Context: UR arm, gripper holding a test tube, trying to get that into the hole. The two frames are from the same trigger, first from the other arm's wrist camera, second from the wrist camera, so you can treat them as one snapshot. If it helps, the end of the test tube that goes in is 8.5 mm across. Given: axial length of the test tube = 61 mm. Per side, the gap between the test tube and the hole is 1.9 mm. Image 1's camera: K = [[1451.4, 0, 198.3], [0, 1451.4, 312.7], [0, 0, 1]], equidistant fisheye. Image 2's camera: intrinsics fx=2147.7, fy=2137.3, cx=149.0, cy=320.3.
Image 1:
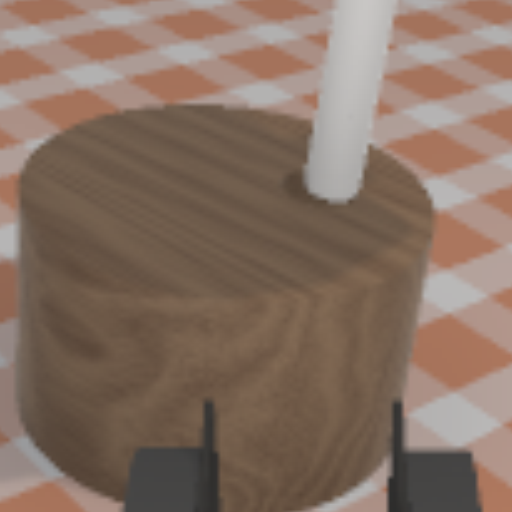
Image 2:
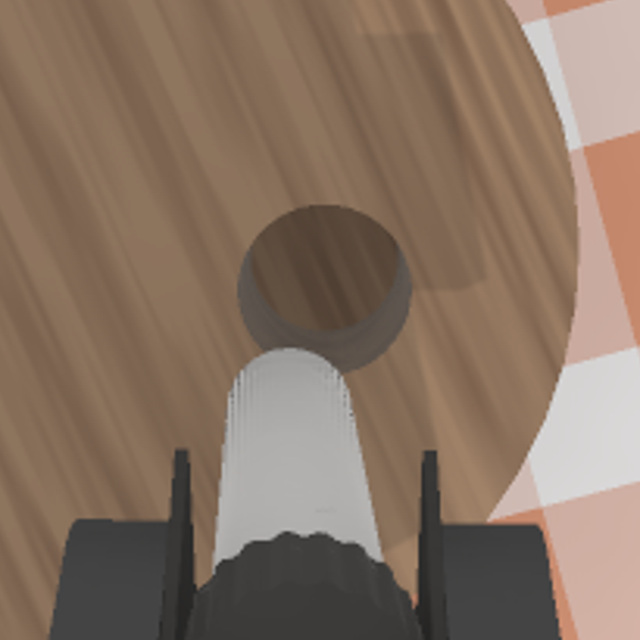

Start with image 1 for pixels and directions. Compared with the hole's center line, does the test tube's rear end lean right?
Yes
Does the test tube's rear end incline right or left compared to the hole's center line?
Right
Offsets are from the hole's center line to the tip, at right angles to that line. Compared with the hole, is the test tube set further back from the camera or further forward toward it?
Further forward
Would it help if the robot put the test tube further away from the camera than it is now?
Yes
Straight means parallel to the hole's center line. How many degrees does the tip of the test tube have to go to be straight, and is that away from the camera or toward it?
2°, toward the camera
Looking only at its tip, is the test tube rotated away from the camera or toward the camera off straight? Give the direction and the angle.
Away from the camera, 2°
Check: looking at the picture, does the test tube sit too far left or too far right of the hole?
Too far right
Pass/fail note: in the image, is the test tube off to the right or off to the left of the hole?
Off to the right
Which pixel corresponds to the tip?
[331, 188]
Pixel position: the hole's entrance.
[319, 187]
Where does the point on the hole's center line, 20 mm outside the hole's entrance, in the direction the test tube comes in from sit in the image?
[334, 70]
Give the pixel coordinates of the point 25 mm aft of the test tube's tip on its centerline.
[359, 37]
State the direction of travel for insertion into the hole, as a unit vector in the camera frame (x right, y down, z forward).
[-0.08, 0.84, 0.53]
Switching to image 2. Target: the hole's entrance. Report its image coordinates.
[324, 290]
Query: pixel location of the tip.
[289, 406]
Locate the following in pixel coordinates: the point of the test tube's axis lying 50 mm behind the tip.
[300, 621]
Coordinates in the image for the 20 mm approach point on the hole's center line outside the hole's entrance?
[324, 323]
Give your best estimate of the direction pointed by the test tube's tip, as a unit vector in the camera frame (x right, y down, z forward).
[0.05, -0.16, 0.99]
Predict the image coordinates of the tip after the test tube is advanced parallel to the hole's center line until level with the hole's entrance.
[290, 397]
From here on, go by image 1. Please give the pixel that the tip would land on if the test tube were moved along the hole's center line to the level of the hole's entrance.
[328, 212]
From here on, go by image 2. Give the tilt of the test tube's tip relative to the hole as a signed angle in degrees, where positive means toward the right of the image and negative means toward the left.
-2°
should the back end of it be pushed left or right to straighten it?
left
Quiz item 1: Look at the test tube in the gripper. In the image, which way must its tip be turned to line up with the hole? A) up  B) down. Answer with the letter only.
B
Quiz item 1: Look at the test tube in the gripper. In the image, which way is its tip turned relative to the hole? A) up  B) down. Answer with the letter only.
A
